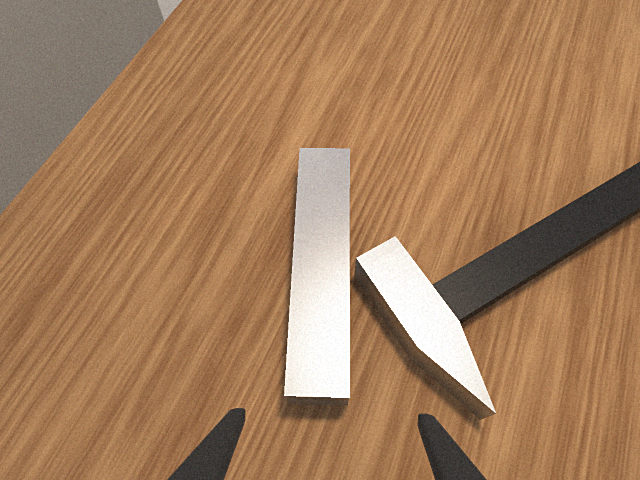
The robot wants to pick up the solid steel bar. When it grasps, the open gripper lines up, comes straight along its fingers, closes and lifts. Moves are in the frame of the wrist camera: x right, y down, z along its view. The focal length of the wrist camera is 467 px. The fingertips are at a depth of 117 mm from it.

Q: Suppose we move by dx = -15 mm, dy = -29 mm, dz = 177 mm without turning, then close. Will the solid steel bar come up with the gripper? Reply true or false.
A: false

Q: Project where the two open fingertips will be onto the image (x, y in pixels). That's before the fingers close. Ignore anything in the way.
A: (266, 264) and (334, 265)

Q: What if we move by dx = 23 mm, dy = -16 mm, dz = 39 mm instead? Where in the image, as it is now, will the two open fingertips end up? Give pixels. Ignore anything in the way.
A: (332, 322) and (462, 326)

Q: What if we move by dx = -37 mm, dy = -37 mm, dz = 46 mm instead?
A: (161, 259) and (284, 261)

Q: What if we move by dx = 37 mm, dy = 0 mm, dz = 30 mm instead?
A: (378, 379) and (516, 382)

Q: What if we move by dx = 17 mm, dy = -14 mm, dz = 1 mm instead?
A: (314, 359) and (486, 364)

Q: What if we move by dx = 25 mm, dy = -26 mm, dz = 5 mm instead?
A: (344, 308) and (511, 312)

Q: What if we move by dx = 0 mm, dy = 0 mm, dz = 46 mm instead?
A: (266, 365) and (389, 368)

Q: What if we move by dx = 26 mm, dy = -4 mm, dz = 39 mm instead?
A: (342, 359) and (471, 363)
